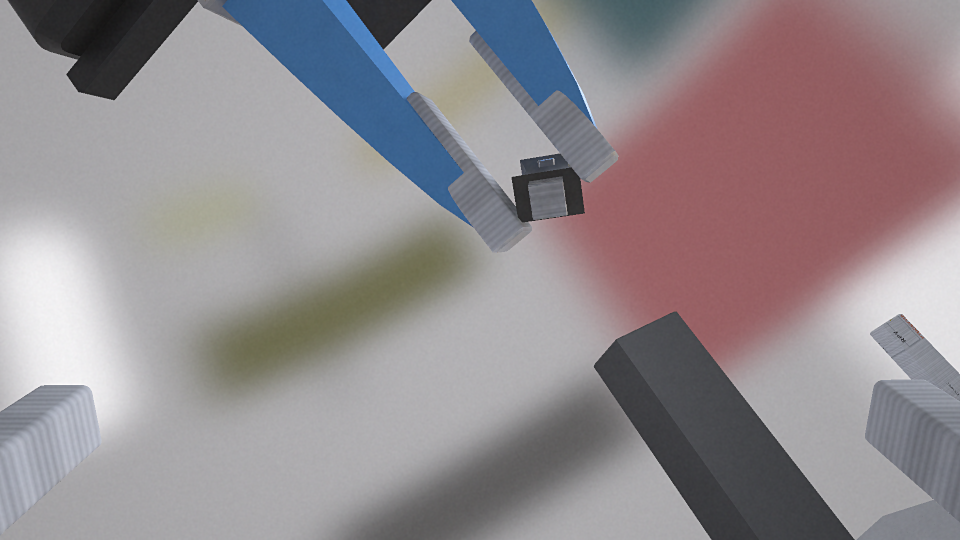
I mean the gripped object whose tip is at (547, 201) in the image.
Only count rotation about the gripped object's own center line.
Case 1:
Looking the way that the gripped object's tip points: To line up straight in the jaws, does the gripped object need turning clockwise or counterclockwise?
Clockwise
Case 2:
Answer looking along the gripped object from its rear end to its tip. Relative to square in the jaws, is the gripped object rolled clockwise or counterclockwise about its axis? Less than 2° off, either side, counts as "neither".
Counterclockwise
